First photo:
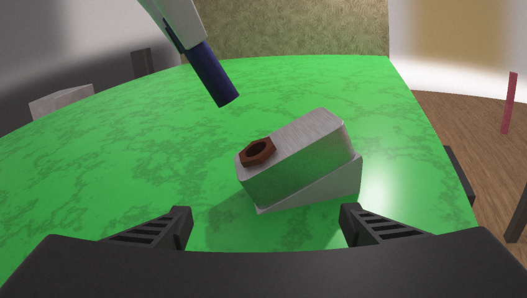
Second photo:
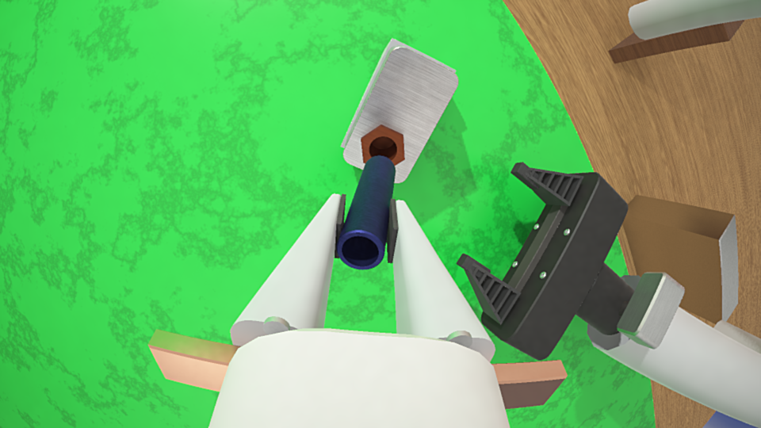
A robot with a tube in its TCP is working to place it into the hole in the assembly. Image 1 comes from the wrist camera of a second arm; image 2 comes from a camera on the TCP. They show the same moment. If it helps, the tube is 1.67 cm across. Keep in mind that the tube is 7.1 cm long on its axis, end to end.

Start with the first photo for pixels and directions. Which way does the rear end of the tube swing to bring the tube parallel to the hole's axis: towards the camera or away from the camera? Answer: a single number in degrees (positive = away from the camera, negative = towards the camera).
-5

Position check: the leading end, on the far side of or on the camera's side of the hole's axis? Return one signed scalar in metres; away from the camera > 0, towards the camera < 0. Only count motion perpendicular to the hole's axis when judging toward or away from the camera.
0.0031

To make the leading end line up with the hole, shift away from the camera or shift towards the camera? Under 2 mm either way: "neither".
towards

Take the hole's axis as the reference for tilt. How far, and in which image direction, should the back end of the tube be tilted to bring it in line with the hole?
2° to the right

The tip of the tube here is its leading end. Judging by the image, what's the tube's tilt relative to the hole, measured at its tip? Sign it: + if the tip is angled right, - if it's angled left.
2°

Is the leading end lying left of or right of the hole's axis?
right
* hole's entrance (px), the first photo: [255, 149]
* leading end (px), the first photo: [228, 101]
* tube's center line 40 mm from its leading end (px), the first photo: [197, 51]
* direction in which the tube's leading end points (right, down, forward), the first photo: [0.50, 0.79, 0.35]
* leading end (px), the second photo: [379, 170]
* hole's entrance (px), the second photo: [383, 149]
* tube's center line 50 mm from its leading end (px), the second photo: [367, 220]
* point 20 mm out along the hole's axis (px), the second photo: [383, 161]
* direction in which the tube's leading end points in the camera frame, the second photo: [0.10, -0.49, 0.87]
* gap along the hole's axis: 0.0395 m
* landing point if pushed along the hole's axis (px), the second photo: [379, 146]
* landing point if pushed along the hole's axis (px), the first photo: [256, 146]
